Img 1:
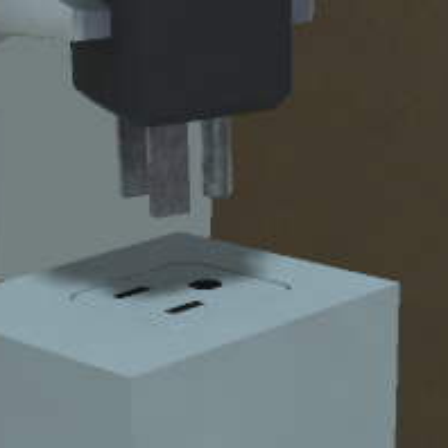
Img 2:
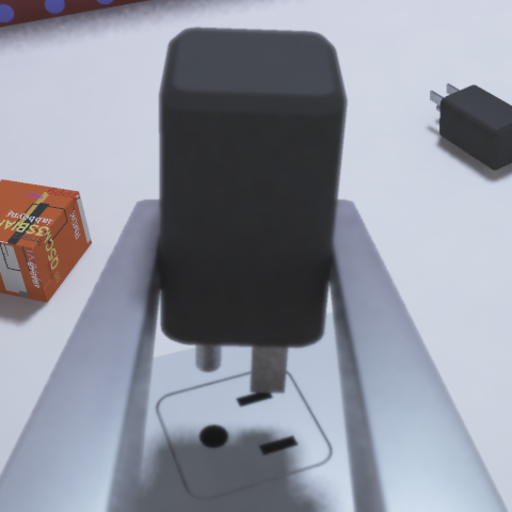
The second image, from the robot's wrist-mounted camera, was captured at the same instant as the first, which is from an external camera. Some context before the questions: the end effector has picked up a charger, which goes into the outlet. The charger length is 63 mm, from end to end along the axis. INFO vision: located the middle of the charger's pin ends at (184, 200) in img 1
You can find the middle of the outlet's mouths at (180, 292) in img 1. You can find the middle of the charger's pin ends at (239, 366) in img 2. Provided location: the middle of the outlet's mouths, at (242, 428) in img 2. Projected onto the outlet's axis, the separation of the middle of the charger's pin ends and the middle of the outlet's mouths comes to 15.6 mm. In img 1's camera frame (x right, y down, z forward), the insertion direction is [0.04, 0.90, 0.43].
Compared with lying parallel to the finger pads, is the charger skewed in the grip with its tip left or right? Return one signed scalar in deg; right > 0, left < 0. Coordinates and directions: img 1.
+2
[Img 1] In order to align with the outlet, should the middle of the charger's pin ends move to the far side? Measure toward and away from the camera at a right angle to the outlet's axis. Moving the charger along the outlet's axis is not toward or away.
yes
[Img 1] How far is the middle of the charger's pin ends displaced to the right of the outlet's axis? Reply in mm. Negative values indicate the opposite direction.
+1
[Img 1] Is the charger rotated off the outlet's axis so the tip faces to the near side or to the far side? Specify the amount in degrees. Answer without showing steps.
3° to the far side
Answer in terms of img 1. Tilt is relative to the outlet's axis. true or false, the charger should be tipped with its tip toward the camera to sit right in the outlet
true
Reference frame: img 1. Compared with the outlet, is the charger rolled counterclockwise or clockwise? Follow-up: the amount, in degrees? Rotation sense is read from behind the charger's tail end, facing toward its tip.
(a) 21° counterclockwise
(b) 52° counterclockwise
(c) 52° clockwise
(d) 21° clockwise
d
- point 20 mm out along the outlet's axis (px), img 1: (176, 172)
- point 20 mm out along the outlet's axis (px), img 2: (243, 353)
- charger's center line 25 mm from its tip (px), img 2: (244, 258)
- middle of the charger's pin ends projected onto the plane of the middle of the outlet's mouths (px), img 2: (238, 423)
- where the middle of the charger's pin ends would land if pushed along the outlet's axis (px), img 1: (187, 293)
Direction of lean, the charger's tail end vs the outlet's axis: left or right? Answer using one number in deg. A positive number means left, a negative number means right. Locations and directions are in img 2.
-1
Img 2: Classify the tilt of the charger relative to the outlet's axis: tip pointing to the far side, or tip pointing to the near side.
near side
